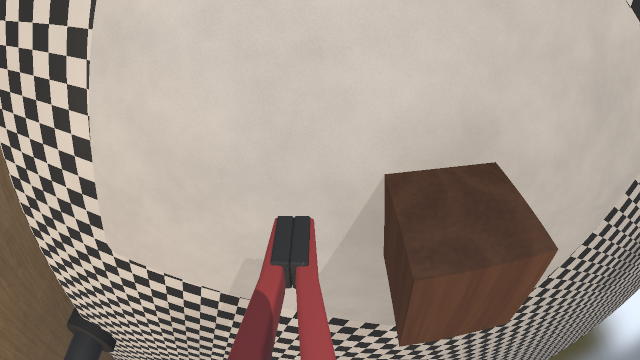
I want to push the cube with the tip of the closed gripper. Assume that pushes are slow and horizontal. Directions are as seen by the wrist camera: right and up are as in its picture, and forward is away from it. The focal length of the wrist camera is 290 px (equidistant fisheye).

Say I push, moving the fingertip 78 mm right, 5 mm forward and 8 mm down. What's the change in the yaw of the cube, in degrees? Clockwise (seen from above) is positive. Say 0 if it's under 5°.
34

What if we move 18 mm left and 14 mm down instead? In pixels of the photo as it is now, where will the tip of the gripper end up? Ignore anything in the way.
(253, 262)

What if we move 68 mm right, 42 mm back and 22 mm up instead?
(516, 172)
